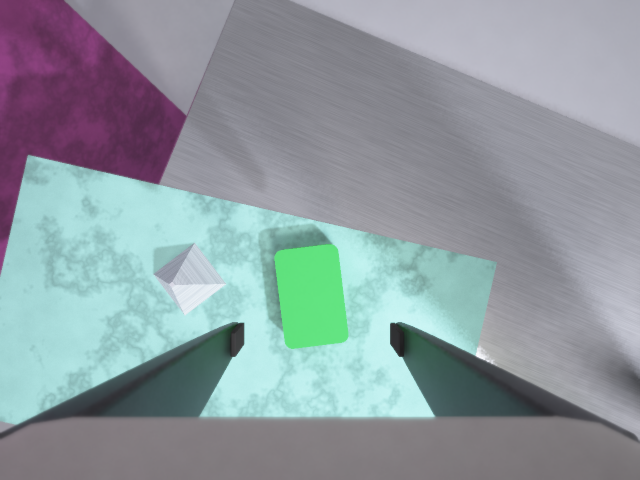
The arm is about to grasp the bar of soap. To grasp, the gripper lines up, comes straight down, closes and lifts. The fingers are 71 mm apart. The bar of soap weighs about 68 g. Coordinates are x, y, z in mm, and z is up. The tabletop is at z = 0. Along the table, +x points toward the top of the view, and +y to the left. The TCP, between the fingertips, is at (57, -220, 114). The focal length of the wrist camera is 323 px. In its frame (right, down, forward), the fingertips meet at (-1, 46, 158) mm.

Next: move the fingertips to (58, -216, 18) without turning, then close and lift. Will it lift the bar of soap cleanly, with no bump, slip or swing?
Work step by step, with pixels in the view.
Open fingertips: (267, 296) and (357, 296)
Their height above the table: 18 mm
Way in: clear.
The fingers overlap it by 5 mm from their tips.
Width at the pads: 50 mm
Once gripped, the pads press on it about 5° from head-on.
Weight: about 68 g
Center of mass: (311, 294), 1 mm horizontally from the middle of where it's gripped
The pads can hold that.
Answer: Yes
